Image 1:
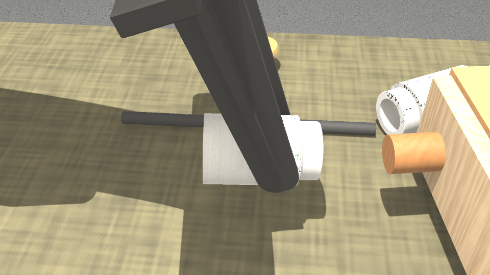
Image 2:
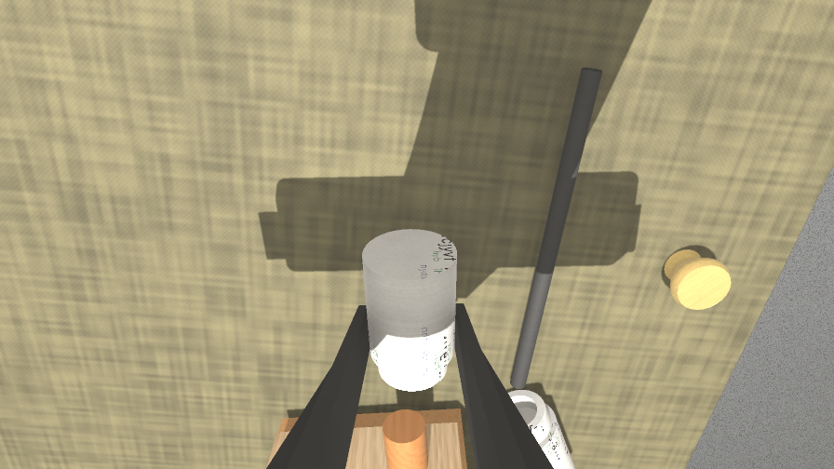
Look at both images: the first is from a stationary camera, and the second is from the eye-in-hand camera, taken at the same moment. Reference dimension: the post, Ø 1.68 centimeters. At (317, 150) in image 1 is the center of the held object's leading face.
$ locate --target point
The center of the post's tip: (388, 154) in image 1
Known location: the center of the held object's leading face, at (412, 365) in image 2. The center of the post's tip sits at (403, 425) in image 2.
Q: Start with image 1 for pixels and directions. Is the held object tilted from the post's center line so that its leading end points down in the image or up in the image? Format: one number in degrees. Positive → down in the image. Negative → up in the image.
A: 4
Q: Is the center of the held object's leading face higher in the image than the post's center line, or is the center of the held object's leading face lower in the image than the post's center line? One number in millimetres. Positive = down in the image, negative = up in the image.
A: -3.3
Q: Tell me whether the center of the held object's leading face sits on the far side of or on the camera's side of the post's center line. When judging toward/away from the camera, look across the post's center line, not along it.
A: far side
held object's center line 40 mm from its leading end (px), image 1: (224, 149)
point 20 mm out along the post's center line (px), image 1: (341, 157)
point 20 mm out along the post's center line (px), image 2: (399, 386)
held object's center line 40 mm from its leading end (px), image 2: (410, 275)
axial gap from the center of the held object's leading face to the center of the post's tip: 29.2 mm
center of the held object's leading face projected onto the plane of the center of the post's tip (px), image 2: (417, 423)
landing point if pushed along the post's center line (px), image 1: (384, 146)
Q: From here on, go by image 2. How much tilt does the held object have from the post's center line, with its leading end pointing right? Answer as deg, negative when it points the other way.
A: -2
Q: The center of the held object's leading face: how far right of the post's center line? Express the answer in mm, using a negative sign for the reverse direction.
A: 5.5
